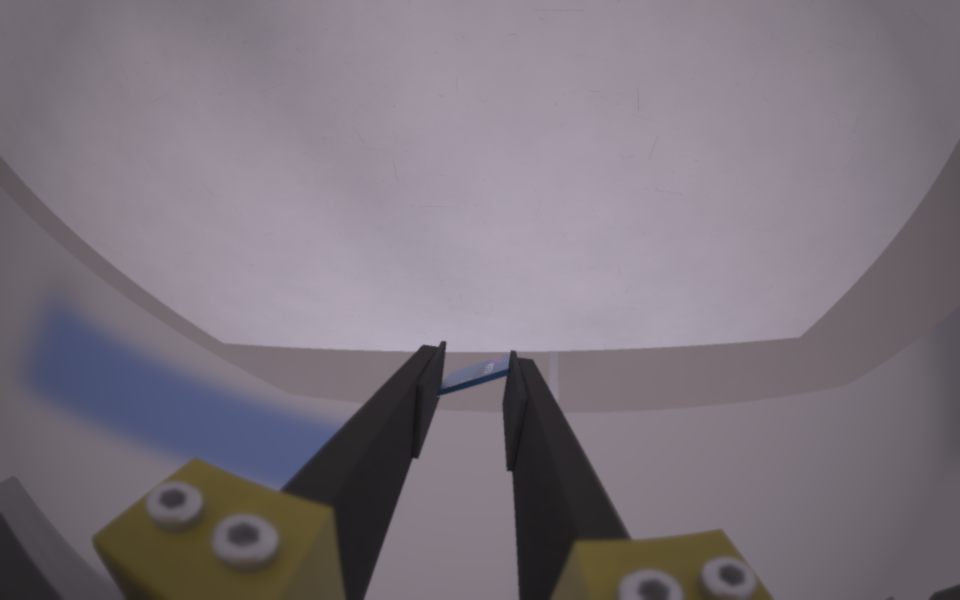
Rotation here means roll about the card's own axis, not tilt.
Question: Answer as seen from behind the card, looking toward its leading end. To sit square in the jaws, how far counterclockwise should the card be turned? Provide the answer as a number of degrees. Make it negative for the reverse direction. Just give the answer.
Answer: -26
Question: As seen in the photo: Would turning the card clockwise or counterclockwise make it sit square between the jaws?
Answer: Clockwise
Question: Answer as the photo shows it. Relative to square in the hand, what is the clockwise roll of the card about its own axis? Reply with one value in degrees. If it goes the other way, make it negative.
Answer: -26
